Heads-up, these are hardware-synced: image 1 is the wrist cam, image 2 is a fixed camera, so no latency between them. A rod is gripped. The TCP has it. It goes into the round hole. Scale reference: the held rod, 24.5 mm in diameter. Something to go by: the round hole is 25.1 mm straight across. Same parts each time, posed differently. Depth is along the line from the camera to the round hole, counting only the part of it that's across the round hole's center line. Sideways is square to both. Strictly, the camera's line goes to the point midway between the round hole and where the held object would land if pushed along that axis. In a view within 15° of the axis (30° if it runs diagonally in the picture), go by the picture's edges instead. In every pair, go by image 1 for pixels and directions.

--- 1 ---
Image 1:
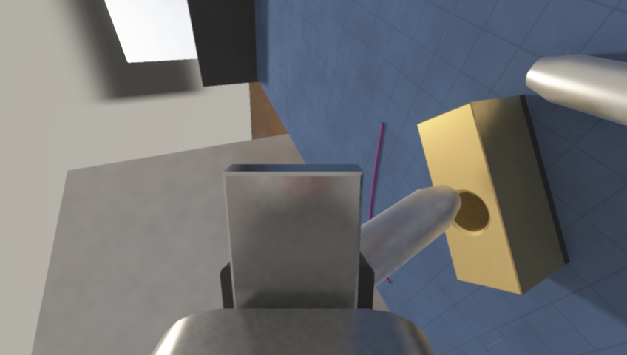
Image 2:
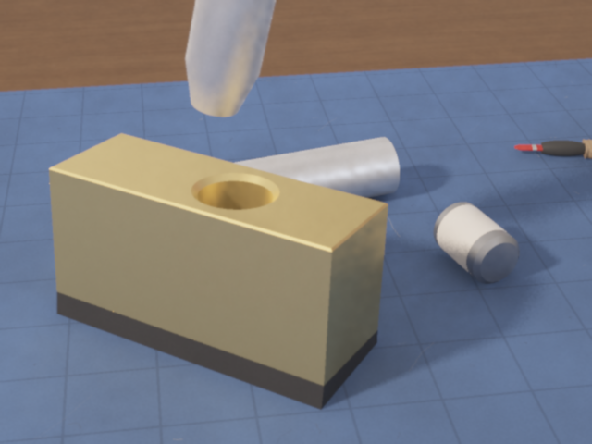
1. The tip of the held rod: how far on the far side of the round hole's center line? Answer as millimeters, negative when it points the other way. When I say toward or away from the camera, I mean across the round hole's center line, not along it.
-12.9

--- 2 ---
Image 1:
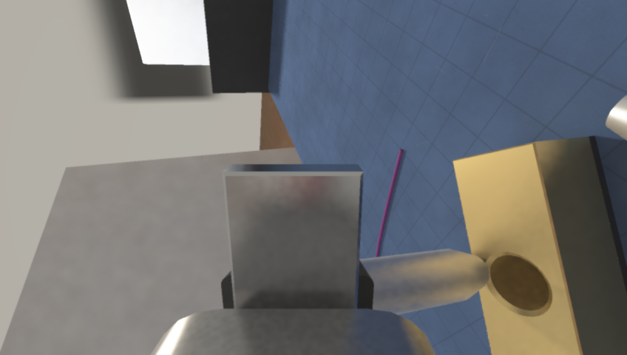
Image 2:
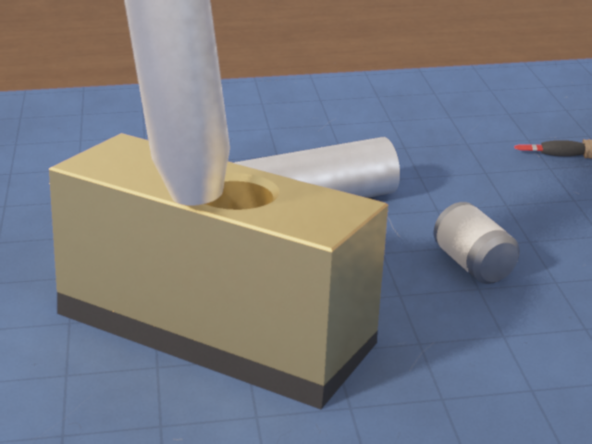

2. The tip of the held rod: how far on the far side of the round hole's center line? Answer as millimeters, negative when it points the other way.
12.2

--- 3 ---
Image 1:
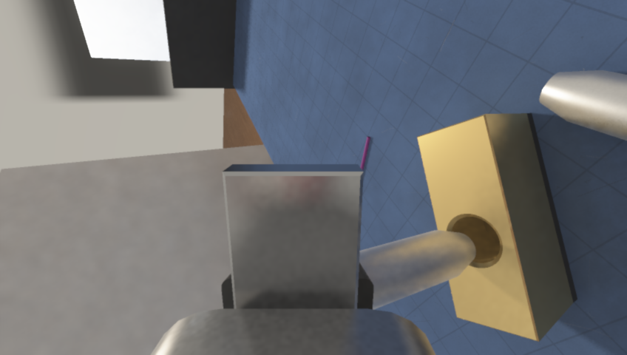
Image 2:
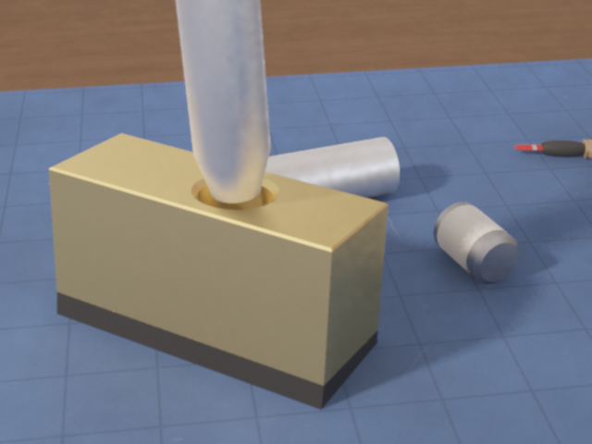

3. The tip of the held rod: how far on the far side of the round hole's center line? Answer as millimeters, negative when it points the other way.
5.8
